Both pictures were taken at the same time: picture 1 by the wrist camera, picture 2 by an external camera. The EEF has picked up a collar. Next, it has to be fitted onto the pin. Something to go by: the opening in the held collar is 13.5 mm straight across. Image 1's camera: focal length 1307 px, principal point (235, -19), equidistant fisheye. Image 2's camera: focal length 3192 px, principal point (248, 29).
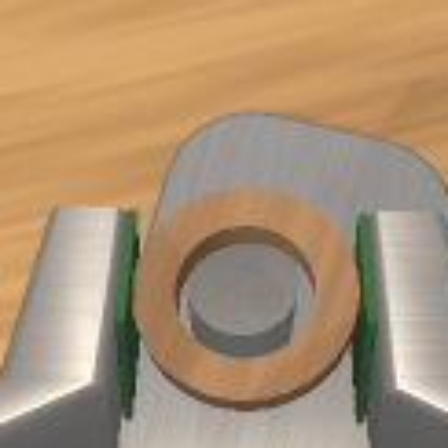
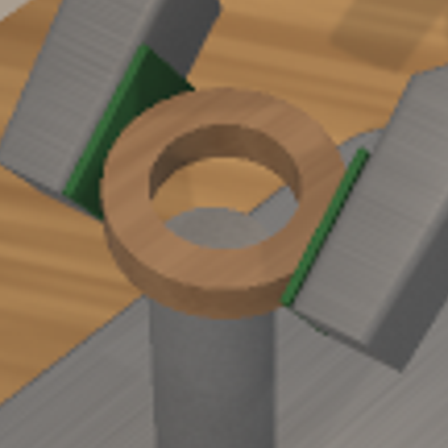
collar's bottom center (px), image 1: (247, 306)
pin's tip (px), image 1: (242, 280)
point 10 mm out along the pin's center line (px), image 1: (242, 251)
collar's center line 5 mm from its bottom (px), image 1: (245, 291)
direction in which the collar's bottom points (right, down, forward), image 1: [0.05, 0.52, 0.85]
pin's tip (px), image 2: (211, 257)
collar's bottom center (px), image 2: (224, 218)
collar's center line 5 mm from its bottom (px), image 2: (225, 186)
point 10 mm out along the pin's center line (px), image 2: (209, 187)
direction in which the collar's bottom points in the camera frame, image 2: [-0.01, 0.62, 0.79]
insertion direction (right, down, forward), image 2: [0.01, 0.66, 0.75]
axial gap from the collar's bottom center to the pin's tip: 2 mm
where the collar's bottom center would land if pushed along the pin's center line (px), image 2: (224, 230)
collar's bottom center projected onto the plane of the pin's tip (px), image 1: (247, 310)
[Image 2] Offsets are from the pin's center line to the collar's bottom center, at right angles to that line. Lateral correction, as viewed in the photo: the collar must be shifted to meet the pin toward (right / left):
Left
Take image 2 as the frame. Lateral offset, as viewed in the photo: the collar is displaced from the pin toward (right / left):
Right
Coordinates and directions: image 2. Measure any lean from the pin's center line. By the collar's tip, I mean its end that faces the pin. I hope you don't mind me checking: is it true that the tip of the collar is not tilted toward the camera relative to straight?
Yes
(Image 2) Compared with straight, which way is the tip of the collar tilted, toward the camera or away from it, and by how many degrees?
Away from the camera, 3°
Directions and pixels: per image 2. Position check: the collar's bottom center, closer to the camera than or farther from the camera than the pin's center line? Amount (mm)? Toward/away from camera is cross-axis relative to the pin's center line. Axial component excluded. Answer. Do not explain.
3 mm farther
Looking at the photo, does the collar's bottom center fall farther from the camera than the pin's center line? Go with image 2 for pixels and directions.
yes
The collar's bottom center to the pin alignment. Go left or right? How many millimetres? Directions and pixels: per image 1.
1 mm left
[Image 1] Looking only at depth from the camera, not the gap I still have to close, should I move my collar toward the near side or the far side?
Toward the far side.
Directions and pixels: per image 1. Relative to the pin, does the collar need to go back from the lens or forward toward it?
Back from the lens, 3 mm.
